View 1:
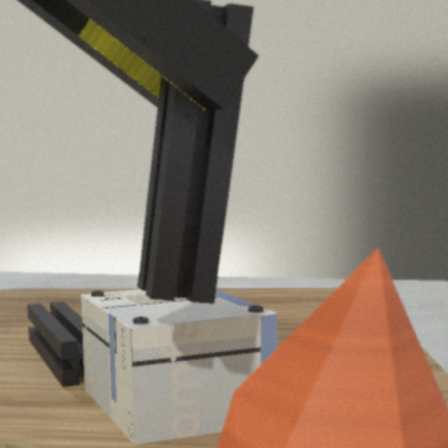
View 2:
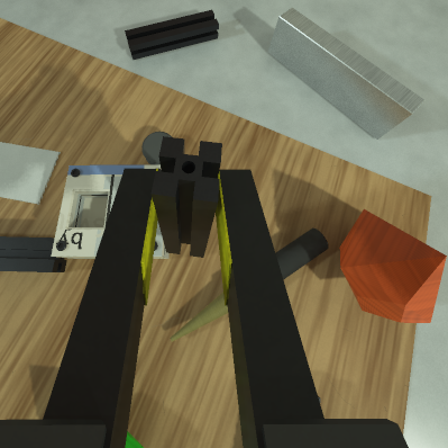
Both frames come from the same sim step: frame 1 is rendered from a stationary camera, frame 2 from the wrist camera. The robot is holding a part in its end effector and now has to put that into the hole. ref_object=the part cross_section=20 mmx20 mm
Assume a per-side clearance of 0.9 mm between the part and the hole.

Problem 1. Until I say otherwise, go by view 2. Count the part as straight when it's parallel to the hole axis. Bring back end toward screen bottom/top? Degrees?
Toward screen bottom, 8°
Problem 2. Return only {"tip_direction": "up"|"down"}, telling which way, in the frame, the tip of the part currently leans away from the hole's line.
{"tip_direction": "down"}
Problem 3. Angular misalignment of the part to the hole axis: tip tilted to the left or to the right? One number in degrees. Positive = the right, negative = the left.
-2
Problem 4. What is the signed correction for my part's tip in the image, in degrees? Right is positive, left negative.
2°
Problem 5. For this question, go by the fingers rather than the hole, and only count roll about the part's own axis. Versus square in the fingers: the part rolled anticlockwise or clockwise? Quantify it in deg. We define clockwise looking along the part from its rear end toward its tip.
clockwise, 7 degrees
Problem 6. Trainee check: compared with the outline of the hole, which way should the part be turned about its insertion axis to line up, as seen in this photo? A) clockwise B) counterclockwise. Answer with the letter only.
B
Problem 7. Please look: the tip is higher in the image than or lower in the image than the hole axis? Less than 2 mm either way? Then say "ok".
lower
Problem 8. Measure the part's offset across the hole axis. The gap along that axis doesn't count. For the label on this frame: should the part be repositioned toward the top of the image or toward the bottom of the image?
Top
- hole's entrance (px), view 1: (156, 296)
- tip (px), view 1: (174, 295)
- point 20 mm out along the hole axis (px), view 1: (154, 247)
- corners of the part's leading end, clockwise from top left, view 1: (136, 286), (195, 291), (214, 304), (150, 299)
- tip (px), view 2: (187, 235)
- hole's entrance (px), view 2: (88, 208)
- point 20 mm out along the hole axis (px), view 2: (76, 202)
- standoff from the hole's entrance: 13 mm
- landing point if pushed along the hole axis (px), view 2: (188, 237)
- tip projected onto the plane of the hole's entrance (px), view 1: (175, 334)
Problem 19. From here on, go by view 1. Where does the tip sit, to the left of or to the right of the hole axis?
right
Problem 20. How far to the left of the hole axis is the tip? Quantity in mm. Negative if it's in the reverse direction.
-6
